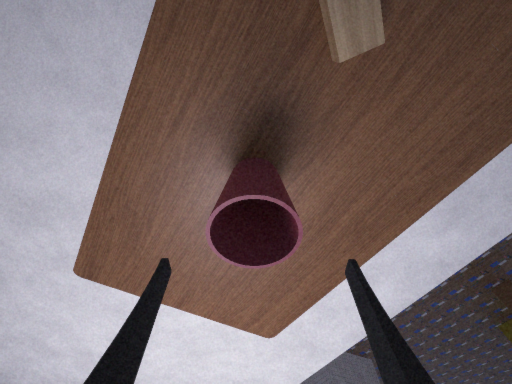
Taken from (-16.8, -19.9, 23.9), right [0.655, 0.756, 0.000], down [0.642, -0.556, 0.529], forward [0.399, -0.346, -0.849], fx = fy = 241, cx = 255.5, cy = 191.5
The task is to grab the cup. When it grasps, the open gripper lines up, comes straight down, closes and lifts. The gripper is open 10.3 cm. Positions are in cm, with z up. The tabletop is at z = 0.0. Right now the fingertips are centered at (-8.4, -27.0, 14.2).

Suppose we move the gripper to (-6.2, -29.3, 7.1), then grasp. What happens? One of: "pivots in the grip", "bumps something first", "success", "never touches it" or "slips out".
success

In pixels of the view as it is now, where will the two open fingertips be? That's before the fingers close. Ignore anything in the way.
(197, 227) and (311, 227)

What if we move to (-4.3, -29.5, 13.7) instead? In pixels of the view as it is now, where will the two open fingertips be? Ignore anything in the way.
(196, 305) and (342, 305)

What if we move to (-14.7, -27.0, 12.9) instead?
(80, 181) and (277, 182)

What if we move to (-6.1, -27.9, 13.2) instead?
(193, 275) and (348, 276)

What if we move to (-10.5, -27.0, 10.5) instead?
(162, 205) and (313, 206)
